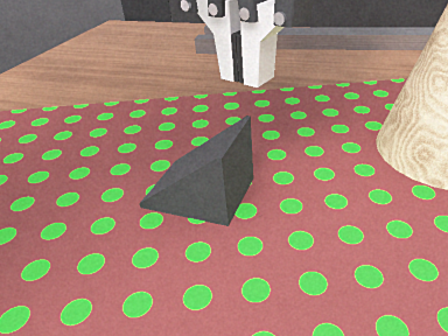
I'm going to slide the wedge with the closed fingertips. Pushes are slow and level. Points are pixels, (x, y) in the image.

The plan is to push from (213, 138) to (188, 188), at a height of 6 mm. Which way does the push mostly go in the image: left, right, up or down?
down

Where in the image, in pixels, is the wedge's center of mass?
(208, 174)

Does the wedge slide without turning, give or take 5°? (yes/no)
no
